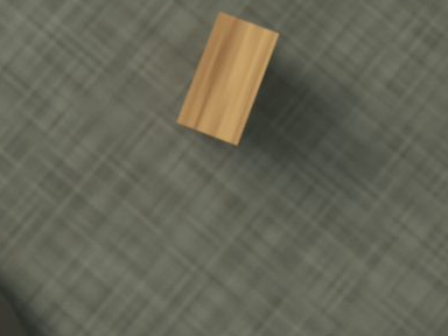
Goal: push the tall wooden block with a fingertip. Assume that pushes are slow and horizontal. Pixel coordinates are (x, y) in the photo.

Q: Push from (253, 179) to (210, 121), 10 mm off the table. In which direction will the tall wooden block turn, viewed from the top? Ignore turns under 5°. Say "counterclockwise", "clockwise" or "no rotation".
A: clockwise
